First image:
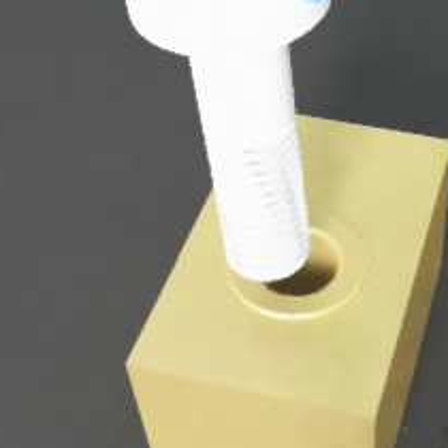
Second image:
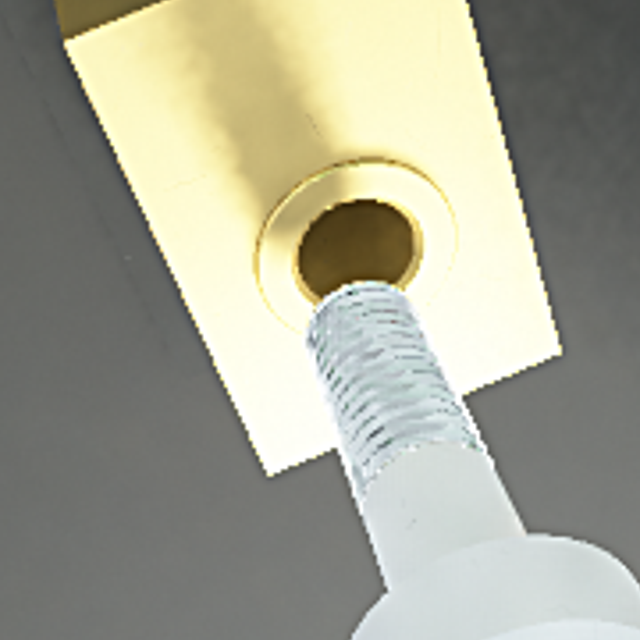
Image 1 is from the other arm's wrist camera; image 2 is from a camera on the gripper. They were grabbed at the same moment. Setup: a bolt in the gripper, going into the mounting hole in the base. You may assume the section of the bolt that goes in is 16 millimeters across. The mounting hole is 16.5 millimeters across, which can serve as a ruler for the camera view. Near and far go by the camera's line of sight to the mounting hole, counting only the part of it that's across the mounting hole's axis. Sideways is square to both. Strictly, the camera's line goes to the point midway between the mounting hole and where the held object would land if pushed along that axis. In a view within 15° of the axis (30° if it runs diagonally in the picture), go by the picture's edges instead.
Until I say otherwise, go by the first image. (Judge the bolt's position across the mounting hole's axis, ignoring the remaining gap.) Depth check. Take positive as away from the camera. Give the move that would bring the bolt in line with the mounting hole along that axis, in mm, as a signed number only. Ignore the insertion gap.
+3.8
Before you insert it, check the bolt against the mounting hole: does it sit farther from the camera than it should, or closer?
Closer
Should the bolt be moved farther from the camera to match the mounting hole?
Yes
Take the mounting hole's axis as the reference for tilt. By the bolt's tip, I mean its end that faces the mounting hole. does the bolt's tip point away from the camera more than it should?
no
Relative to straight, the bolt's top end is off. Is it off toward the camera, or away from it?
away
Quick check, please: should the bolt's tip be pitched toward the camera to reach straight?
No
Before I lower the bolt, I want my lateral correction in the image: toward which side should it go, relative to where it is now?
The right.
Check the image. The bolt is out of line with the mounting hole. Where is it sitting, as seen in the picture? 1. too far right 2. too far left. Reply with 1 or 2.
2
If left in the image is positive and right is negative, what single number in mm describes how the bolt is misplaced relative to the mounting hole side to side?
+5.4 mm
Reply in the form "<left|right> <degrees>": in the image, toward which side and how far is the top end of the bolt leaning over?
left 2
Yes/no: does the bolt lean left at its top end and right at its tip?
yes
